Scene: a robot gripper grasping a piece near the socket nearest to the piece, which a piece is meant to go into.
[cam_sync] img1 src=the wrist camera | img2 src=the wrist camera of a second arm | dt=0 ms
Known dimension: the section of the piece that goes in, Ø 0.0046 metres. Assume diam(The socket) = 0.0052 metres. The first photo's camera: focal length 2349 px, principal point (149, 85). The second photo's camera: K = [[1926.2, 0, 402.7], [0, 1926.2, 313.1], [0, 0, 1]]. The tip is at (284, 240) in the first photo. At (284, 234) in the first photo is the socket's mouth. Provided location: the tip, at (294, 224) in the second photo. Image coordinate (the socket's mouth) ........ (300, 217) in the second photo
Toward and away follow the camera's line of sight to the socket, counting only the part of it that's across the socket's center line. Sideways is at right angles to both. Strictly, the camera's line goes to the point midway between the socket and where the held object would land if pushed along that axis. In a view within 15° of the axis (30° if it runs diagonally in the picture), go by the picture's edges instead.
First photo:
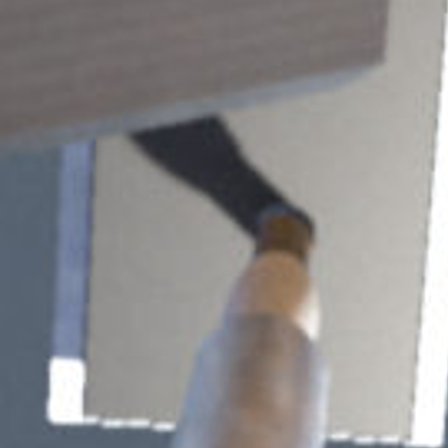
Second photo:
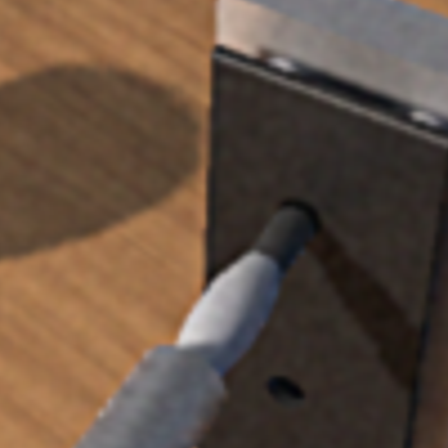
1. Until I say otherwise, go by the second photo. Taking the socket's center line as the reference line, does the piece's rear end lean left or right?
right
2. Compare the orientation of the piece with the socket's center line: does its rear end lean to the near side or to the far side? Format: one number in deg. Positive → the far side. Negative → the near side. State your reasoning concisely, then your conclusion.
If it were straight, the piece would be seen about 48° from end-on
It's seen about 44° from end-on
Its rear end leans 48 - 44 = 4° to the near side, so its tip points to the far side
Answer: -4
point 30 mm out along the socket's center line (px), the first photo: (287, 367)
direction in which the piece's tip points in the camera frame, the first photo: [0.11, -0.28, 0.95]
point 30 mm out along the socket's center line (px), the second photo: (160, 392)
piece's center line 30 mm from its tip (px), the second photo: (171, 398)
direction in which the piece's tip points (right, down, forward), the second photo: [0.36, -0.60, 0.71]
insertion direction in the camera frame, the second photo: [0.43, -0.61, 0.67]
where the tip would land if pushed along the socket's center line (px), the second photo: (300, 217)
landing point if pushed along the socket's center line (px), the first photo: (284, 235)
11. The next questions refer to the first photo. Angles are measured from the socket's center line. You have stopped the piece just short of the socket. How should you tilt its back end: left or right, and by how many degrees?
Right, 4°
